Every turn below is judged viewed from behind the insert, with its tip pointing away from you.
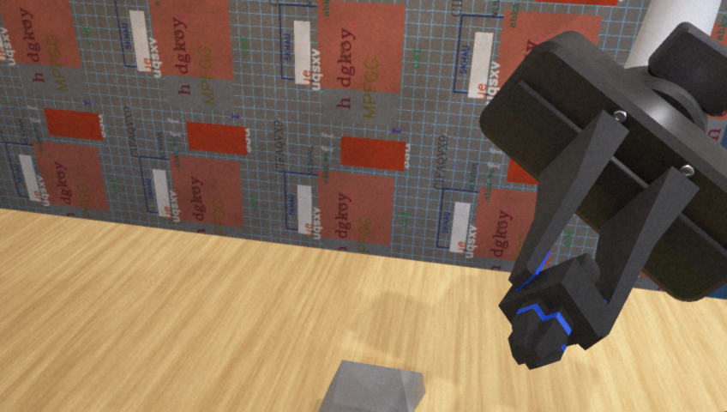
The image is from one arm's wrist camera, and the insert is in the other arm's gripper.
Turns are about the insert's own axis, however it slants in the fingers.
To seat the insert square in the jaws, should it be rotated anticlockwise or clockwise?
Clockwise
